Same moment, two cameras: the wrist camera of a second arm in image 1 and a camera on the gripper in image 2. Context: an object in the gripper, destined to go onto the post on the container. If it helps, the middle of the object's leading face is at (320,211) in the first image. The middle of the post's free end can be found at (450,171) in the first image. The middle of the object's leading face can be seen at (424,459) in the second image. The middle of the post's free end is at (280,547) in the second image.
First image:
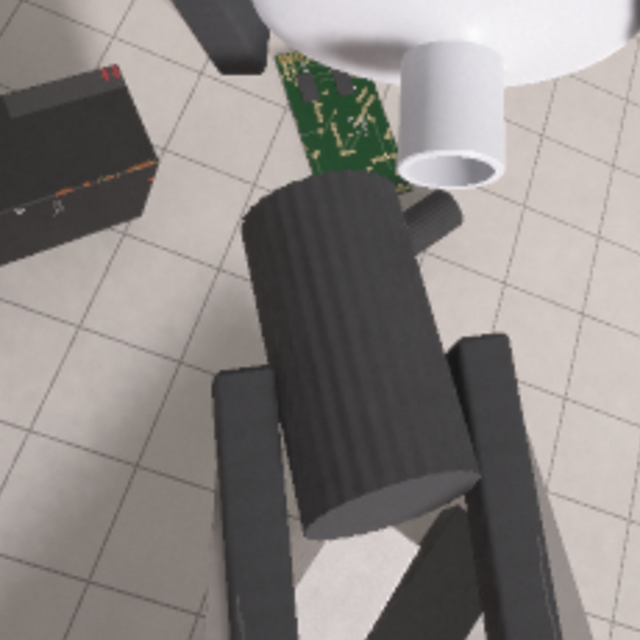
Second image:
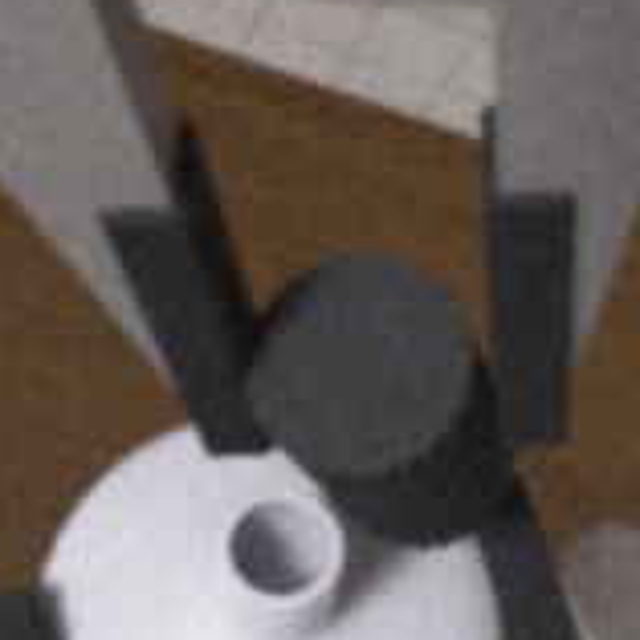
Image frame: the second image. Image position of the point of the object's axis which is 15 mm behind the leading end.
(393,415)
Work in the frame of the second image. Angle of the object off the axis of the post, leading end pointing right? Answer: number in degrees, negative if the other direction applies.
13
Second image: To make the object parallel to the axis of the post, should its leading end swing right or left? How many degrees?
13 degrees left
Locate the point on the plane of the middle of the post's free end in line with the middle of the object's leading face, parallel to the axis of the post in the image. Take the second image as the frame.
(420,472)
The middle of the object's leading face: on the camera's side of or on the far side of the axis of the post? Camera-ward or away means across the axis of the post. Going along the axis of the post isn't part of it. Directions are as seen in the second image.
far side
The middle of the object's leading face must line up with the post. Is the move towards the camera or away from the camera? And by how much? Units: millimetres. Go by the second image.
9 mm towards
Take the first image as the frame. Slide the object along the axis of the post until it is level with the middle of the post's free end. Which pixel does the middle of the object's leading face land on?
(321,186)
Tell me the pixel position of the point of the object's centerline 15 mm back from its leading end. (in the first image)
(355,352)
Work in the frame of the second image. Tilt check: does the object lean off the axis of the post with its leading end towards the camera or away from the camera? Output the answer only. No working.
away
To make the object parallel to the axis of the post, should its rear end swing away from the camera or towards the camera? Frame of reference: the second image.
away
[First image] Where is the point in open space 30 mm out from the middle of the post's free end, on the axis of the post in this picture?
(443,501)
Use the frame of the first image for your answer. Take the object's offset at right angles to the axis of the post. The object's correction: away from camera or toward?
Toward the camera.
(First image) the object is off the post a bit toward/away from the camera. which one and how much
away, 6 mm
